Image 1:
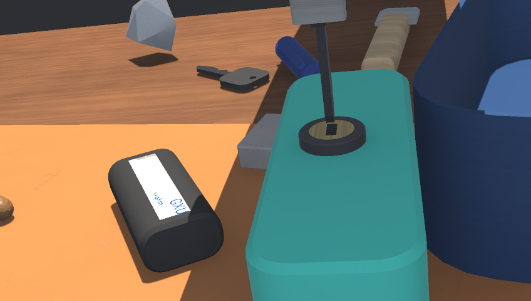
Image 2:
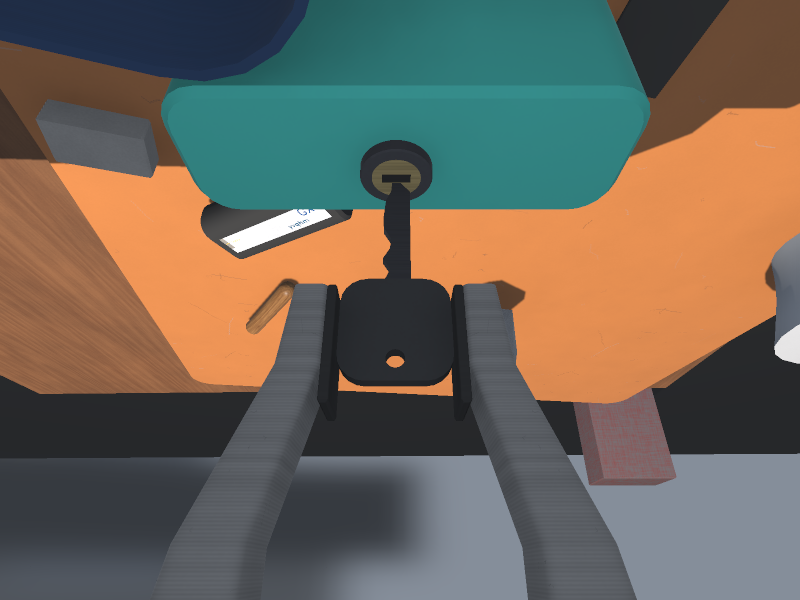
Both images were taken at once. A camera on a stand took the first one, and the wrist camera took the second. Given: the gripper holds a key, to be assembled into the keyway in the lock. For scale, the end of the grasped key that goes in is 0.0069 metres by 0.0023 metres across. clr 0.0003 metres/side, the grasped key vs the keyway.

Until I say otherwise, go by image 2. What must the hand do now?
It's lined up and straight, so push it straight in.
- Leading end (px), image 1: [330, 121]
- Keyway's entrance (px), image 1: [331, 129]
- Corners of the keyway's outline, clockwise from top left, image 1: [327, 124], [337, 123], [336, 134], [325, 135]
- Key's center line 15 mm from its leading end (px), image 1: [325, 71]
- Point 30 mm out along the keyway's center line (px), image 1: [321, 27]
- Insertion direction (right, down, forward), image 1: [0.13, 0.89, 0.43]
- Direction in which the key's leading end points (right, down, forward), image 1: [0.13, 0.89, 0.43]
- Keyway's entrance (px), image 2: [396, 178]
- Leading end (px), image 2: [396, 186]
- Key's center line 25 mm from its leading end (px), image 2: [395, 265]
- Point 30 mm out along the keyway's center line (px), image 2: [395, 273]
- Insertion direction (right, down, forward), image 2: [0.00, -0.86, 0.51]
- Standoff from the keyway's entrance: 2.7 mm
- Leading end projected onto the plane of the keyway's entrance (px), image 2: [396, 178]
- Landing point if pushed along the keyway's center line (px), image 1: [331, 129]
